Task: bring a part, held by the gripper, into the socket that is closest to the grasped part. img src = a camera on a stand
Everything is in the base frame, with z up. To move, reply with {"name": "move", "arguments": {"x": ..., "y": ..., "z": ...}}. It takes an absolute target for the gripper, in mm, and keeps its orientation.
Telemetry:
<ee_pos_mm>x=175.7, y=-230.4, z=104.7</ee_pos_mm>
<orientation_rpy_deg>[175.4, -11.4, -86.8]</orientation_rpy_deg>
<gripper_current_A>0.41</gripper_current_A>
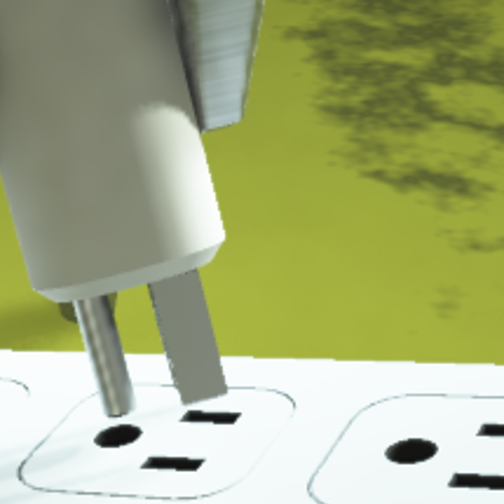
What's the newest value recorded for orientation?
[175.4, -11.4, -86.8]
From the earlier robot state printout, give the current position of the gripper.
x=175.7, y=-230.4, z=104.7
